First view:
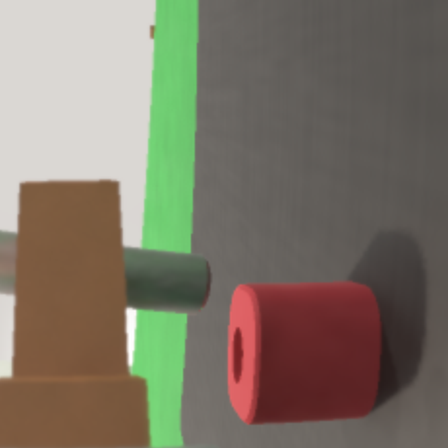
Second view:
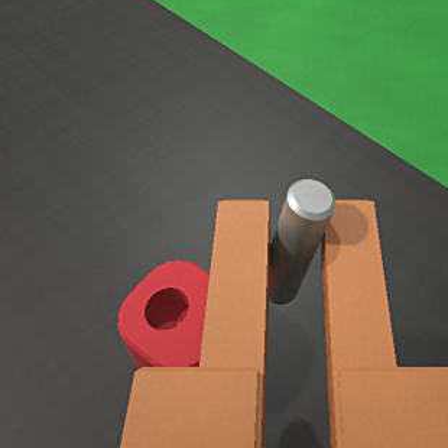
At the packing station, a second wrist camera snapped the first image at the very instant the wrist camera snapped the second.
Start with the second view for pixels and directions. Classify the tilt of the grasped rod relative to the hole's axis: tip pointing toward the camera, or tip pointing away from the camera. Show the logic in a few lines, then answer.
Tip at (277,286)
30 mm back along its center line: (303,221)
If it were straight, that would be at (276,218)
The difference has a component of 7.3 px toward the camera
At about 3.89 px/mm, that's 7.3 / 3.89 = 1.9 mm
Its rear end leans asin(1.9 / 30) = 4° that way, so its tip points away from the camera
Answer: Away

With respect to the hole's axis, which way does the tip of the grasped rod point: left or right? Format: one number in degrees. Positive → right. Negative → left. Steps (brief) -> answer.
Tip at (277,286)
30 mm back along its center line: (303,221)
If it were straight, that would be at (276,218)
The difference has a component of 25.3 px right
At about 4.5 px/mm, that's 25.3 / 4.5 = 5.6 mm
Its rear end leans asin(5.6 / 30) = 11° that way, so its tip points left
Answer: -11

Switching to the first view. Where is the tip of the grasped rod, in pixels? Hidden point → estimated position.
(202,285)

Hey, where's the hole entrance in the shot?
(237,355)

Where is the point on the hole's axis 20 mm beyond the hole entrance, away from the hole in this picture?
(140,355)

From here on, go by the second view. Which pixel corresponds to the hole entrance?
(166,308)

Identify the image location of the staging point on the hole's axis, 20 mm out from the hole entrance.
(154,270)

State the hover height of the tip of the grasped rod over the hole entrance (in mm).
11.3

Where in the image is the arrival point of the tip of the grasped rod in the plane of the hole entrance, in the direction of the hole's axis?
(278,307)

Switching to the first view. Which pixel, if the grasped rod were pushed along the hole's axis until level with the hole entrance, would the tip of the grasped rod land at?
(267,284)

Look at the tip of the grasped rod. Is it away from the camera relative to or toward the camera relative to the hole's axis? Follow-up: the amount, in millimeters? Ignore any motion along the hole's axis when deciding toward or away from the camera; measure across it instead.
27.4 mm toward
